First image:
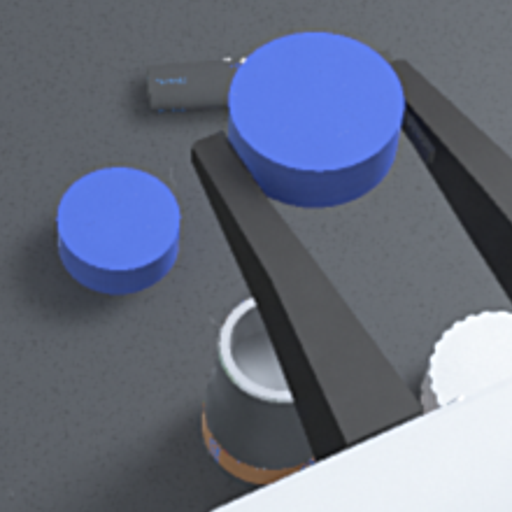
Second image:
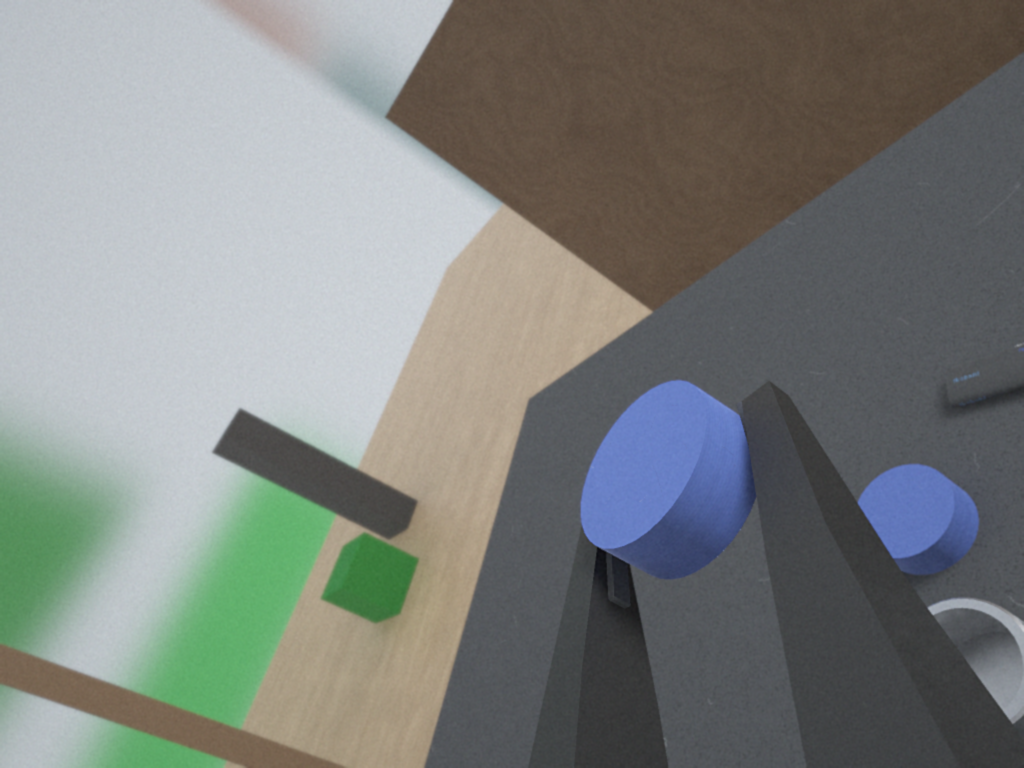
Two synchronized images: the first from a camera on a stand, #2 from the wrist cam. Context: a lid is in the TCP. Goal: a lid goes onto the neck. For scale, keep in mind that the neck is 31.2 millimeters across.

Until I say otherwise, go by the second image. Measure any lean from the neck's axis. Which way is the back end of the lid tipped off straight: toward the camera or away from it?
The back end is tipped away from the camera.

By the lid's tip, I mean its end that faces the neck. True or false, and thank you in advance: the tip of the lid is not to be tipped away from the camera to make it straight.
False

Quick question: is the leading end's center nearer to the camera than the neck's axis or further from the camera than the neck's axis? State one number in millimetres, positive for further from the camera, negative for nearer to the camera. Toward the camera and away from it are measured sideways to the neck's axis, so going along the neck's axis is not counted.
1

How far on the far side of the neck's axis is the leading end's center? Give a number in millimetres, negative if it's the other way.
1
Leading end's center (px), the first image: (312, 139)
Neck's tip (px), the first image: (281, 344)
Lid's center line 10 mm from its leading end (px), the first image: (314, 110)
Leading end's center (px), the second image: (692, 493)
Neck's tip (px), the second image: (960, 662)
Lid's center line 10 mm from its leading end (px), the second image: (652, 469)
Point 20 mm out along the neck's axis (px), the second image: (907, 628)
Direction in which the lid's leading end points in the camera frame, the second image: [0.82, 0.49, 0.29]
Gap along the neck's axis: 85 mm
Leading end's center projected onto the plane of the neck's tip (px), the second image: (957, 658)
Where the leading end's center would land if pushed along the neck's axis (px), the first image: (278, 342)

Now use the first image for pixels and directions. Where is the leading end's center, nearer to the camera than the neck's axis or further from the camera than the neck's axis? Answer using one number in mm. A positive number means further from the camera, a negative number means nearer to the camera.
1

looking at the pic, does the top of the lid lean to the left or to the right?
left

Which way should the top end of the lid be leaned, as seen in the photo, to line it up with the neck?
Right
